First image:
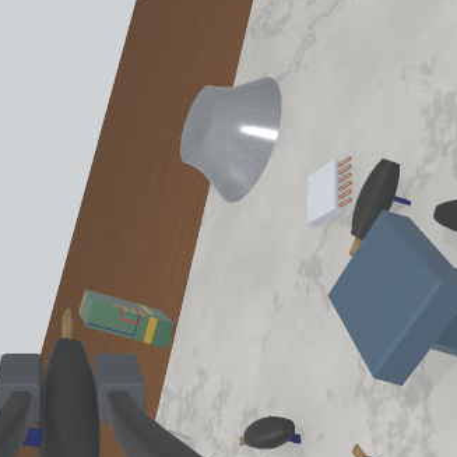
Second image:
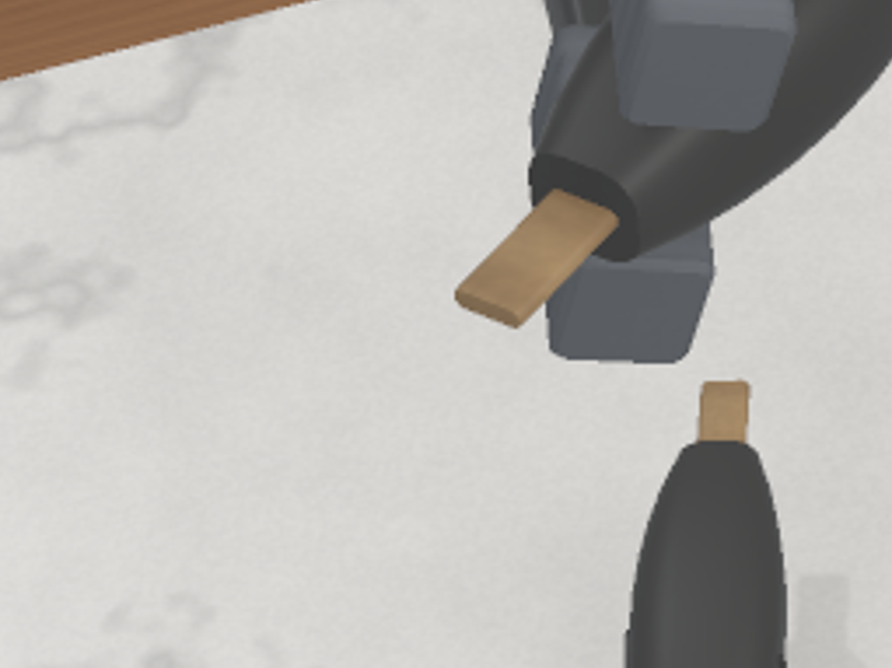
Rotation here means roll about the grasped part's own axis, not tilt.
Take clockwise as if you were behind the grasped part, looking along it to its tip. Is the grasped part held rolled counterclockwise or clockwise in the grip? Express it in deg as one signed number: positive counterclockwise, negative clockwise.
-17
